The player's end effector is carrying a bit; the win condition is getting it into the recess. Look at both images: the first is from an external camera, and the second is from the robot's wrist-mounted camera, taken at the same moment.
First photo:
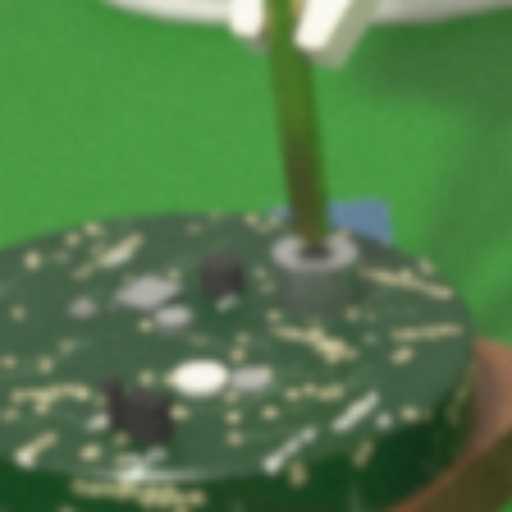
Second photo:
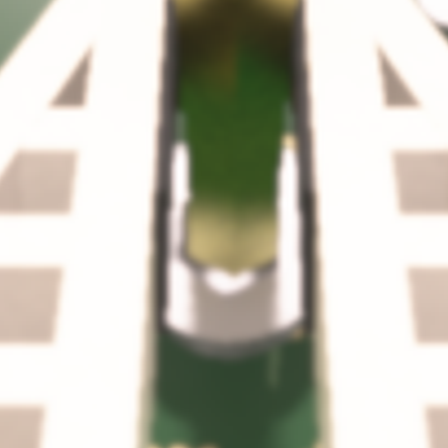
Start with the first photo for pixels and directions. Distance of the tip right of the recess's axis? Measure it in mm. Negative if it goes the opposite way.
-0.2

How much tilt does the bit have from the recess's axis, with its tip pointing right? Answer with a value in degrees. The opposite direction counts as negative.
4

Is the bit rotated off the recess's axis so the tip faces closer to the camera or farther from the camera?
farther

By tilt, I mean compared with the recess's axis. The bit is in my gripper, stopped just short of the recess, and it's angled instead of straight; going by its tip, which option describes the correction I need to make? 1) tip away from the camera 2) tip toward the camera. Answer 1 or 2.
2
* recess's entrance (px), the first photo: [315, 252]
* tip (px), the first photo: [313, 237]
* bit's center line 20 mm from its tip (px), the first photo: [299, 130]
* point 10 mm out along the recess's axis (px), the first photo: [311, 197]
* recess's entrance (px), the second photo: [229, 235]
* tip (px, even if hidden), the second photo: [233, 231]
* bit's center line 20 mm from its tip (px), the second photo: [234, 132]
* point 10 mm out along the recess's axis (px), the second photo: [229, 209]
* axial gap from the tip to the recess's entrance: 2.6 mm
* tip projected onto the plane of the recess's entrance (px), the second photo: [233, 237]
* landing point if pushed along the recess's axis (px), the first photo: [314, 251]
